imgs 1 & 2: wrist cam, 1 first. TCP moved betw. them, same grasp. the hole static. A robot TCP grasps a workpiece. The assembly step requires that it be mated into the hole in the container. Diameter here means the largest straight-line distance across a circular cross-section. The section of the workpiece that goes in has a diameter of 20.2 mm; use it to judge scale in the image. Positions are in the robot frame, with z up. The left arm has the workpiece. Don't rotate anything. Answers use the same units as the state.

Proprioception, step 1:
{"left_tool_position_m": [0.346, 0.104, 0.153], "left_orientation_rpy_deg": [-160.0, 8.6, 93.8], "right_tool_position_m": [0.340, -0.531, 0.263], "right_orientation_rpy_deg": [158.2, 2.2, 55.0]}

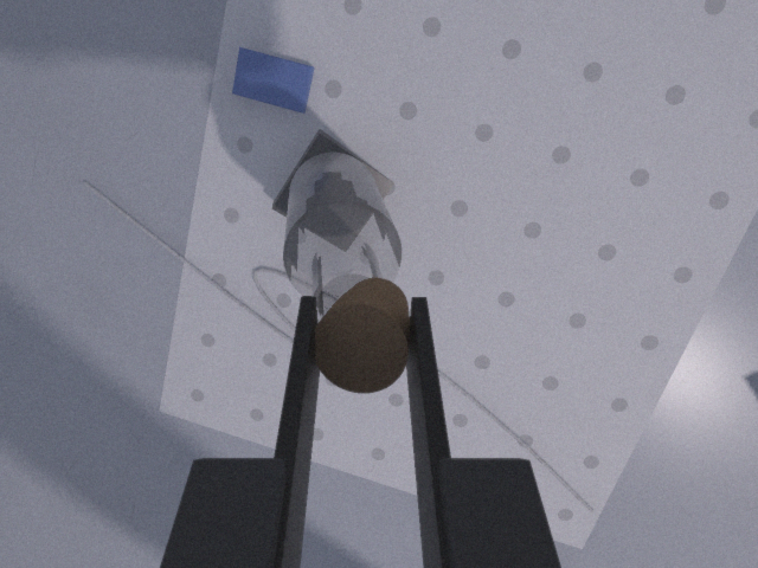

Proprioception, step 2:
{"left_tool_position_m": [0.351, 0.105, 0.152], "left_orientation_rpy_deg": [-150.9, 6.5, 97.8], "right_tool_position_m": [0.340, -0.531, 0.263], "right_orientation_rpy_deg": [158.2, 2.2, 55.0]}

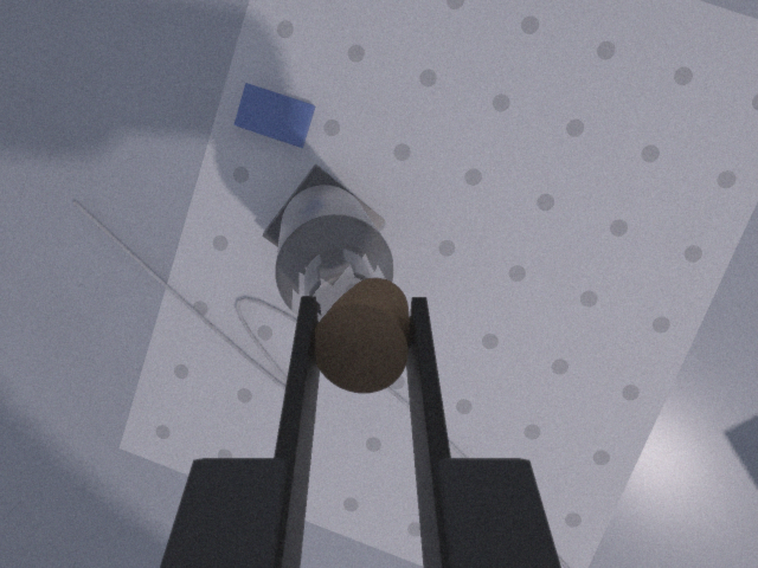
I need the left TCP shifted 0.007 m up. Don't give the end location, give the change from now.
[0.000, 0.000, 0.007]

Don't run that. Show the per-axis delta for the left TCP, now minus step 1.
[0.005, 0.001, -0.001]
